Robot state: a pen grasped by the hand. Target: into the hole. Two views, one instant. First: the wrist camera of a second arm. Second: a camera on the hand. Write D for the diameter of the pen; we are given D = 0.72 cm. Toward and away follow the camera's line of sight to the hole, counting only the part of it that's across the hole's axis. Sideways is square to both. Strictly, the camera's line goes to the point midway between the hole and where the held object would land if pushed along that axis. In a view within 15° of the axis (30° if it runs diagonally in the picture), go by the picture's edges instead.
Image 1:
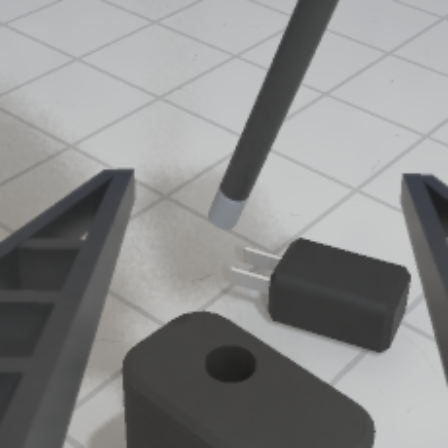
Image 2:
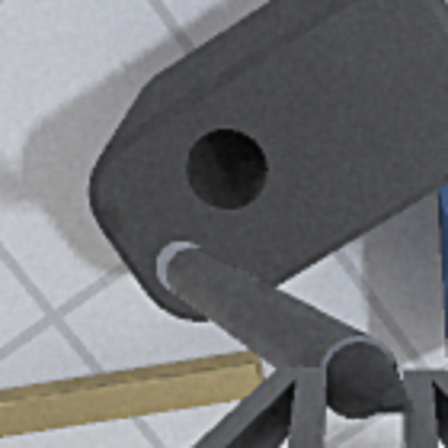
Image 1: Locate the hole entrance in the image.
(230, 363)
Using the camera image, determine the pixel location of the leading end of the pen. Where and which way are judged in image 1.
(221, 220)
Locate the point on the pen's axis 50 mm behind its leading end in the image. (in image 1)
(289, 65)
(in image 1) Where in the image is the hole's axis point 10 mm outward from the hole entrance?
(231, 335)
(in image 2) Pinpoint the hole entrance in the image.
(227, 169)
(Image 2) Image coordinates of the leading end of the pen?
(180, 266)
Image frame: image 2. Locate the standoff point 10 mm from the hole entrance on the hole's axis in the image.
(221, 185)
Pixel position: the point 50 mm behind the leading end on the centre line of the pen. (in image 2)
(248, 309)
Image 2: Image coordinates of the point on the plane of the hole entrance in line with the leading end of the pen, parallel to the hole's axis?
(209, 183)
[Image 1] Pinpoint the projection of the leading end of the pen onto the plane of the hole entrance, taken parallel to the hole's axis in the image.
(218, 357)
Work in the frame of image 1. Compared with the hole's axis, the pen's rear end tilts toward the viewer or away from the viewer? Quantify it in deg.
toward, 12.1°
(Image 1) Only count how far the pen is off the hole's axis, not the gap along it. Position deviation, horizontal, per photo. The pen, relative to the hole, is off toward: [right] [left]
Left
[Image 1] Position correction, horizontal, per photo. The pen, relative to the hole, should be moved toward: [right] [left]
Right
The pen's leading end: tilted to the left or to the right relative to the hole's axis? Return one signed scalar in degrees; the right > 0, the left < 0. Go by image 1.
-15.3
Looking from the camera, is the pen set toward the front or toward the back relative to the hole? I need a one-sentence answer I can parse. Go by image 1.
It is set toward the back.
